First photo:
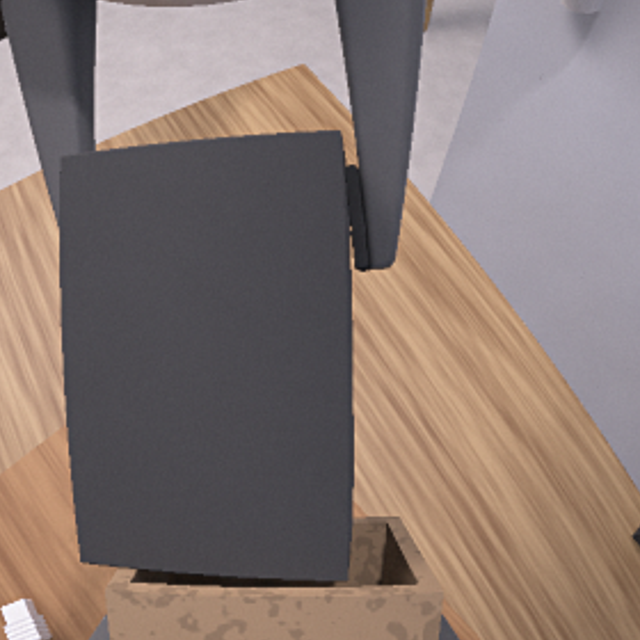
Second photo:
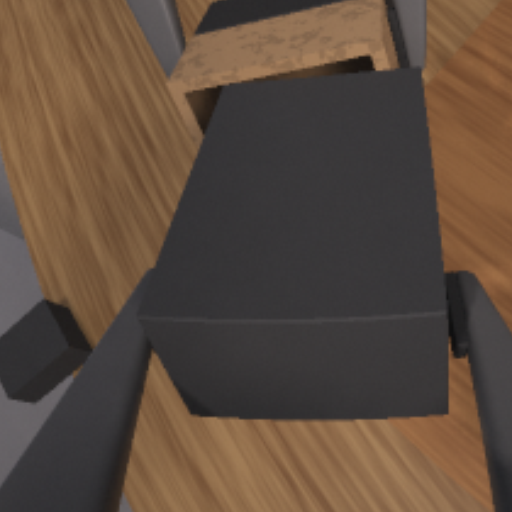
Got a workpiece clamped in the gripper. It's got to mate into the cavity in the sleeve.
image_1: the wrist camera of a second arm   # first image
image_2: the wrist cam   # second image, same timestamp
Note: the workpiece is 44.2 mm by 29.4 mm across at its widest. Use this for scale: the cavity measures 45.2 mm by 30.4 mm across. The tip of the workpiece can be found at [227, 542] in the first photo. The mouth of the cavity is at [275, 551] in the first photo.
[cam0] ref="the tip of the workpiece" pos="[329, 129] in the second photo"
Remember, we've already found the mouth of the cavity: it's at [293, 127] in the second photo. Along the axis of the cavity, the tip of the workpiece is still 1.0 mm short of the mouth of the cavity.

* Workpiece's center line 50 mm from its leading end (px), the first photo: [217, 260]
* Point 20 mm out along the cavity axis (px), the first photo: [275, 442]
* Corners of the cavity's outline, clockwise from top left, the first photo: [164, 520], [386, 521], [418, 584], [129, 582]
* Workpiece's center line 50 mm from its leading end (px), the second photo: [311, 295]
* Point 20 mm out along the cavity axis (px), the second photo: [281, 183]
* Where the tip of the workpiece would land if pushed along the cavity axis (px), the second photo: [330, 126]
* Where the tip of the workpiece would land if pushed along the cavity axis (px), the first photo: [227, 547]
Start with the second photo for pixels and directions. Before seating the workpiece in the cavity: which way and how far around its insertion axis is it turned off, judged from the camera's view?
clockwise 8°
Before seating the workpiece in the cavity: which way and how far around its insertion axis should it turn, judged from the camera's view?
counterclockwise 8°
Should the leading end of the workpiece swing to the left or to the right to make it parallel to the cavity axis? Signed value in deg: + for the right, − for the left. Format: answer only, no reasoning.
1
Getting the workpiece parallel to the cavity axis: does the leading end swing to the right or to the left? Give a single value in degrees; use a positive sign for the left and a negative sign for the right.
-1
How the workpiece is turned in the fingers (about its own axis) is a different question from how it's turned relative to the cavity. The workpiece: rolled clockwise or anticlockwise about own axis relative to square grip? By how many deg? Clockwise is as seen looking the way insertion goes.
Anticlockwise, 9°
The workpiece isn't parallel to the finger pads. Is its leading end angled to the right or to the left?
Right
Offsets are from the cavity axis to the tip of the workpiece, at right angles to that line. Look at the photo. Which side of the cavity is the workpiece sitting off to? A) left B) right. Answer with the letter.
B
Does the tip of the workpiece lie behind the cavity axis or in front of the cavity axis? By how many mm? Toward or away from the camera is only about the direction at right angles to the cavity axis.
In front, 2.2 mm
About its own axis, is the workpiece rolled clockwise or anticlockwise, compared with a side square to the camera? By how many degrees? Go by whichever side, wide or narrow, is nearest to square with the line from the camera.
Anticlockwise, 13°
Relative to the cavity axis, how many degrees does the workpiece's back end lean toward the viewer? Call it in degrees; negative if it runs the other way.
2
